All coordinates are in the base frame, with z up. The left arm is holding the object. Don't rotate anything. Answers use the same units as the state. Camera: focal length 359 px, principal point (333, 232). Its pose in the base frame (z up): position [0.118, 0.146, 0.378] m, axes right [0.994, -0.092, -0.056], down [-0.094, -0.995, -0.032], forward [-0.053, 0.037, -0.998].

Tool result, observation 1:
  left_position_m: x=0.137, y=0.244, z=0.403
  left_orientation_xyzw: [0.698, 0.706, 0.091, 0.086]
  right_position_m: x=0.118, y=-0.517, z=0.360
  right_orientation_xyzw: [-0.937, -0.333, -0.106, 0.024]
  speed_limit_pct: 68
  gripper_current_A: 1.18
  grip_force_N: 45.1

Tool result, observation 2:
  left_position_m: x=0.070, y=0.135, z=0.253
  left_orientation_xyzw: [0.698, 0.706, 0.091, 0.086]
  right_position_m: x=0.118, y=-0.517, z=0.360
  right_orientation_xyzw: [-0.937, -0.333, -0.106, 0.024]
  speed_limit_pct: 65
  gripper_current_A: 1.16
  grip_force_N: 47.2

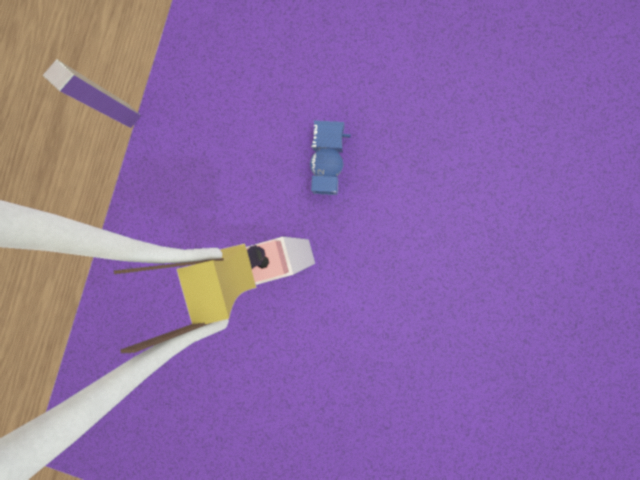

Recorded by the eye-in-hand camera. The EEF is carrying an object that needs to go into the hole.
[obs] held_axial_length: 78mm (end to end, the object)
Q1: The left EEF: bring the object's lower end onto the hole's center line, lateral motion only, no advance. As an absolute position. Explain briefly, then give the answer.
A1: Now at x=0.070, y=0.135, z=0.253
Move by x=-0.003, y=-0.005, z=0.000
x: 0.070 - 0.003 = 0.067
y: 0.135 - 0.005 = 0.130
z: 0.253 + 0.000 = 0.253
Answer: x=0.067, y=0.130, z=0.253

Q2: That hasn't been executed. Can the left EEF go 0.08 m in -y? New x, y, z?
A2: x=0.070, y=0.055, z=0.253

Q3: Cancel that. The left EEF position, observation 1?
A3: x=0.137, y=0.244, z=0.403
